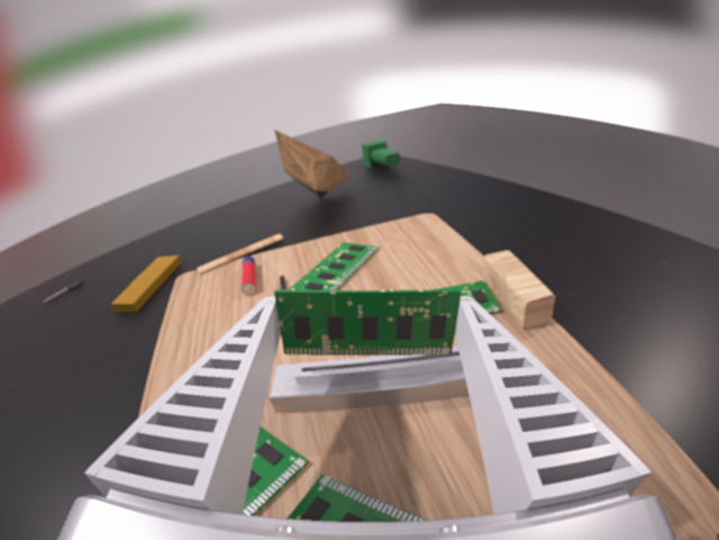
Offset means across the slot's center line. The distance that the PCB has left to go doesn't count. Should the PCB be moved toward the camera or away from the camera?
away from the camera
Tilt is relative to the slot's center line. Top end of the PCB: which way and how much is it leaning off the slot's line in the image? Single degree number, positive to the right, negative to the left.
8°
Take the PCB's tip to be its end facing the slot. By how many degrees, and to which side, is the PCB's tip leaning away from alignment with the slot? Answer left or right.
8 degrees, left
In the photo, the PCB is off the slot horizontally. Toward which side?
The left side
